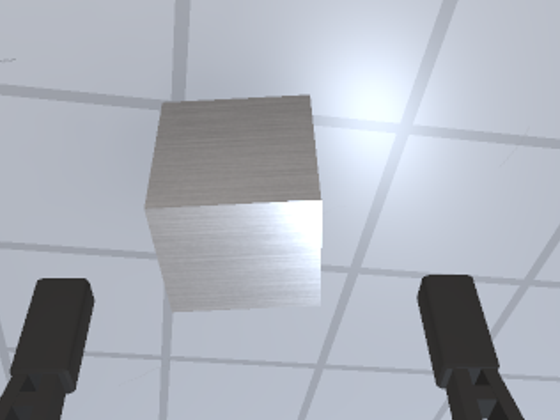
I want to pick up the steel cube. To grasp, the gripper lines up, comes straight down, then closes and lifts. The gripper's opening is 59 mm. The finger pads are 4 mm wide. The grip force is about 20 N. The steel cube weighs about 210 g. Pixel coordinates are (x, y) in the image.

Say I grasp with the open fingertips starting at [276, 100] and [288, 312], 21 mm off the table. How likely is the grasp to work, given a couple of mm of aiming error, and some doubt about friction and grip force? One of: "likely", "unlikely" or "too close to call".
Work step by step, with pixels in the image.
Way in: clear.
The fingers overlap it by 9 mm from their tips.
Width at the pads: 29 mm
Once gripped, the pads press on it head-on.
Weight: about 210 g
Center of mass: [241, 203], 8 mm horizontally from the middle of where it's gripped
The pads can hold that.
Answer: likely
